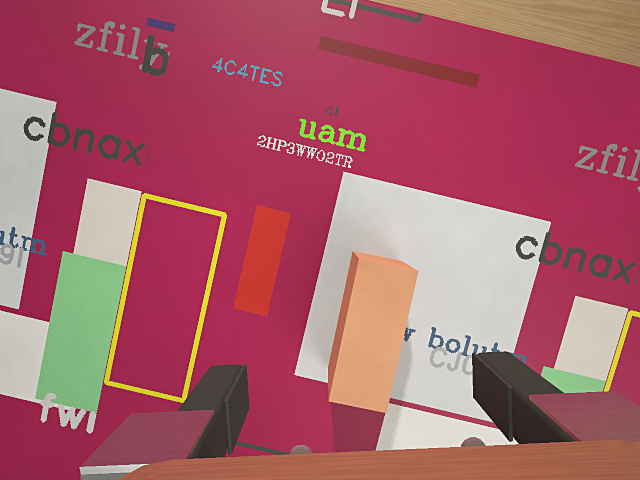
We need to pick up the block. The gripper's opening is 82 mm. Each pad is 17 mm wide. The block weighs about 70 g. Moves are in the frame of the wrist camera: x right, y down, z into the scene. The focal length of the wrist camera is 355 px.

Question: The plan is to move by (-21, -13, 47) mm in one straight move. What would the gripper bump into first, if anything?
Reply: The block

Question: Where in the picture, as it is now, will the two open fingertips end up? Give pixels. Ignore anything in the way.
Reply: (224, 322) and (388, 313)

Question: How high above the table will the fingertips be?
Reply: 32 mm

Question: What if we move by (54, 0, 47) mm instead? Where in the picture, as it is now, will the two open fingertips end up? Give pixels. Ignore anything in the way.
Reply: (374, 347) and (540, 339)
